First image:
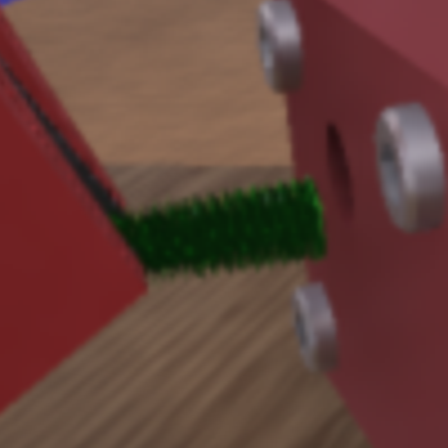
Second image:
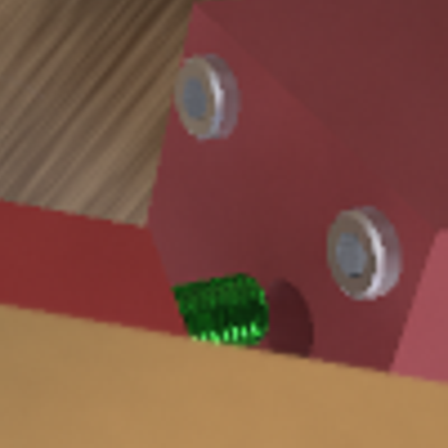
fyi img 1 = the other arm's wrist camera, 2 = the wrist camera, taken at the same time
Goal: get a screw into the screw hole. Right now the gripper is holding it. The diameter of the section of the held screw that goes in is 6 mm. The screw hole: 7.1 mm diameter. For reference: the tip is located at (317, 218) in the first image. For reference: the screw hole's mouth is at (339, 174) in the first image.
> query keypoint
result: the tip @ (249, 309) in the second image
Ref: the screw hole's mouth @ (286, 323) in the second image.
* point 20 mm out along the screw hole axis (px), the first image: (46, 223)
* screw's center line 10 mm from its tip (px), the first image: (172, 240)
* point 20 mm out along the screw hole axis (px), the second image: (69, 372)
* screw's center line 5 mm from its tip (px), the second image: (198, 319)
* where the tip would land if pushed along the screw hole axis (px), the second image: (267, 305)
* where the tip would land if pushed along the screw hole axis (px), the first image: (344, 213)

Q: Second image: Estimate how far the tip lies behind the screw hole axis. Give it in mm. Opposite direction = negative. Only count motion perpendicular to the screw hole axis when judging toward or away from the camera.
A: +2

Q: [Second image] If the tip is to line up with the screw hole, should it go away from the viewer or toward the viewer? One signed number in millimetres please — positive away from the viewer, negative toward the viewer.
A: -2
